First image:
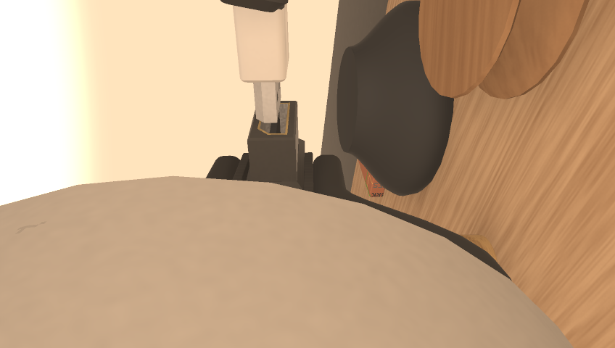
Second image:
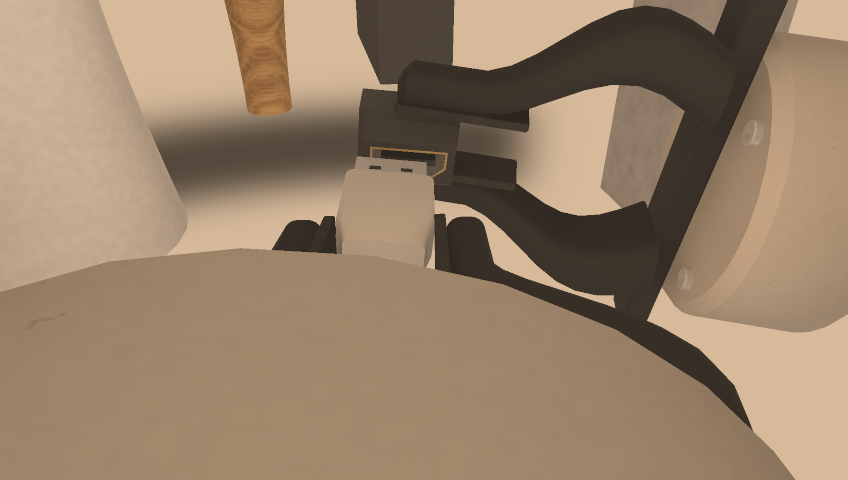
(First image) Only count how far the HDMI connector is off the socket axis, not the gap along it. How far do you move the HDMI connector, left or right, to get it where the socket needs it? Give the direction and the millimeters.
1 mm right

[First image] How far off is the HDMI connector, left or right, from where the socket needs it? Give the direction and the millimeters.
1 mm left

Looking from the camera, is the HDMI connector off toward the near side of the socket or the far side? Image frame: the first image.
Far side
